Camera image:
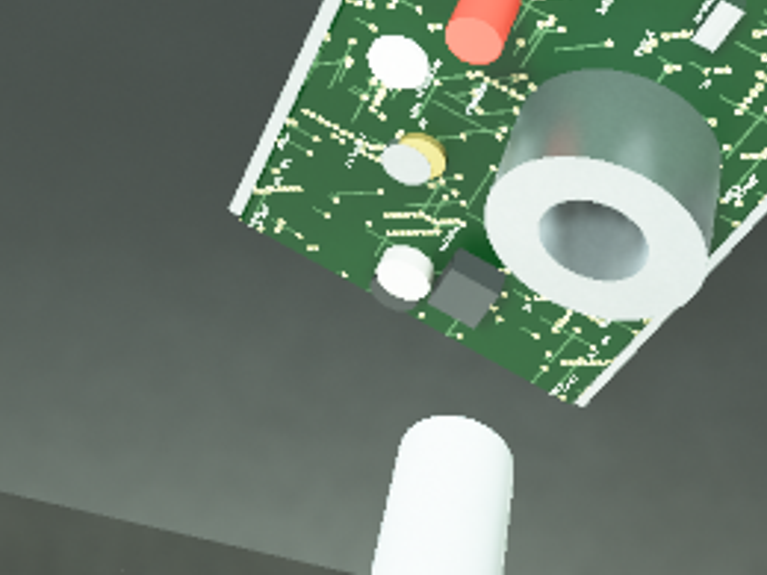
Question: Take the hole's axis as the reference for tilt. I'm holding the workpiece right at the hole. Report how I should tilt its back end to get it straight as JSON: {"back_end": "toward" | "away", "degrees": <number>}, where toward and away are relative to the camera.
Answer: {"back_end": "away", "degrees": 13}
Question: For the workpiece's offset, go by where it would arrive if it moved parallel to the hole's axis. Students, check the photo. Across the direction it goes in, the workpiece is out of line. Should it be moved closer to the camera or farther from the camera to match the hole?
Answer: Closer
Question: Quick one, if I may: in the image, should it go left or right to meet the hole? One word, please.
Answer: right
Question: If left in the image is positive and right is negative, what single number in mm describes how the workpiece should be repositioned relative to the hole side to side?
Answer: -7.1 mm
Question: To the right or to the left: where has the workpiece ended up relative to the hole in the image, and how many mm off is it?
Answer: To the left, 7.1 mm
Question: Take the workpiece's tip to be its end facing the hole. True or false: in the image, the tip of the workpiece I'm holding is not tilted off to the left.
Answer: False
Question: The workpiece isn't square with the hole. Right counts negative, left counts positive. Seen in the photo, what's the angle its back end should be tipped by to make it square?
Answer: 7°
